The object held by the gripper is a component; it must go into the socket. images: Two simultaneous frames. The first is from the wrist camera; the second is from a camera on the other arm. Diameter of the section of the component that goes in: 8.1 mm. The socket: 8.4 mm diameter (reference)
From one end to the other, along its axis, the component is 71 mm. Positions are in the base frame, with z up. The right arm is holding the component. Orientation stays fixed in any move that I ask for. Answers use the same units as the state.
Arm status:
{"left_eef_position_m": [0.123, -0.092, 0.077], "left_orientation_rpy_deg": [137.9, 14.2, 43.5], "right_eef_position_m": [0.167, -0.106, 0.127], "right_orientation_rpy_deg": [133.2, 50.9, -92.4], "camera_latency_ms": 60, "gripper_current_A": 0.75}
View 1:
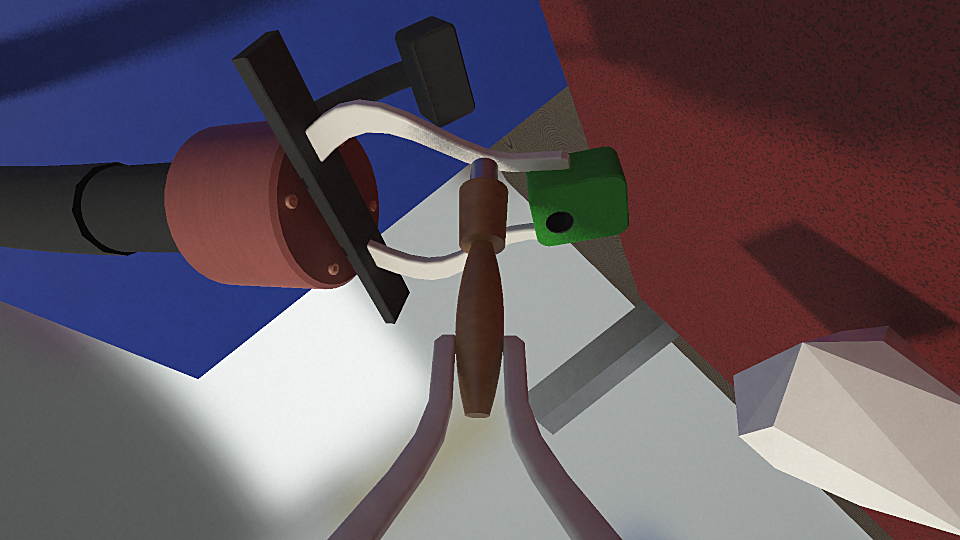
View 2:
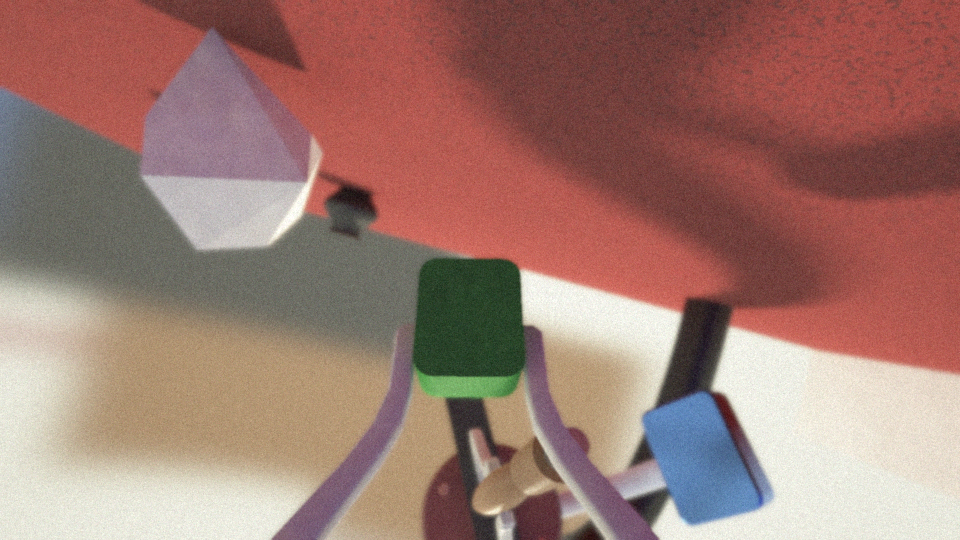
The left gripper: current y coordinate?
-0.092
